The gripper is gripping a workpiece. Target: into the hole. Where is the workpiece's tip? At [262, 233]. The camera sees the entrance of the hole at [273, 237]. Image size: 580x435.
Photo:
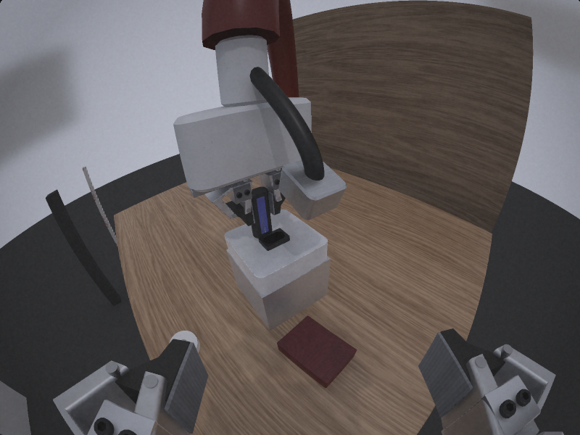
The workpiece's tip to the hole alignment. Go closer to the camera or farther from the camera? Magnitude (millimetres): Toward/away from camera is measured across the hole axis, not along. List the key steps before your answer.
Bottom at [262, 233], hole at [273, 237]
Gap along the axis ≈ 0.1 mm
Pushed straight in, it lands at [262, 233]
Its miss has a component of 5.1 px farther from the camera
Scale that way ≈ 0.54 px/mm
Offset = 5.1 / 0.54 = 9.4 mm
So: 9.4 mm closer
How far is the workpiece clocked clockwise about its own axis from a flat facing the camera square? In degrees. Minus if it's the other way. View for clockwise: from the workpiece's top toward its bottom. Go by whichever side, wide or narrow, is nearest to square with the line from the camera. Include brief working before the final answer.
Across its bottom, its midline runs from [254, 236] to [270, 229]
Square to the camera, that would run from [253, 234] to [271, 231]
So it's rolled about 25° counterclockwise
So: -25
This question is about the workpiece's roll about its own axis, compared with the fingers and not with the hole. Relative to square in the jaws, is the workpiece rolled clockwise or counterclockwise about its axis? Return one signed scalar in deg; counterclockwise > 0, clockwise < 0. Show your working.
Across its bottom, its midline runs from [254, 236] to [270, 229]
Square in the fingers, that would run from [254, 236] to [270, 229]
So it's rolled about 0°
So: 0
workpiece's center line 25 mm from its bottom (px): [260, 214]
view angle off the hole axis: 52°
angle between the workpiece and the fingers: 0°
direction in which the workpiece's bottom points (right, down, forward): [0.05, 0.82, 0.57]
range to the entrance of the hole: 25.1 cm
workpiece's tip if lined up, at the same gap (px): [273, 237]
